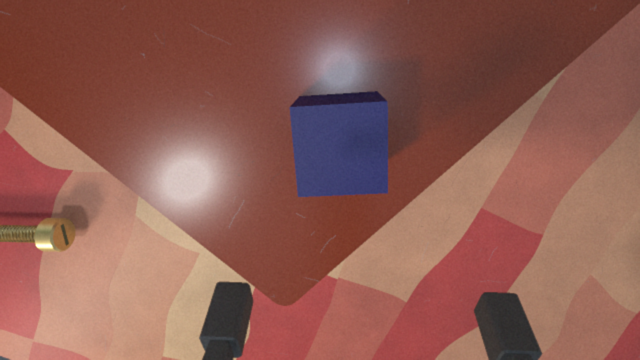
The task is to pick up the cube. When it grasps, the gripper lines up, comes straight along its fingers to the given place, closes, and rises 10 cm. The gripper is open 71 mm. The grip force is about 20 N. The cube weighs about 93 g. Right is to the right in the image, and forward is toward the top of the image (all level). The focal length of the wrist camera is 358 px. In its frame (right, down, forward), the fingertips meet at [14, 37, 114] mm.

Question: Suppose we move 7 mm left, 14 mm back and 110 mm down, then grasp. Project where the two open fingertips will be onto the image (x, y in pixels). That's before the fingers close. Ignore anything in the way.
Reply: [282, 199] and [397, 203]

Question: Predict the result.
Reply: The fingers miss it, and close on air.
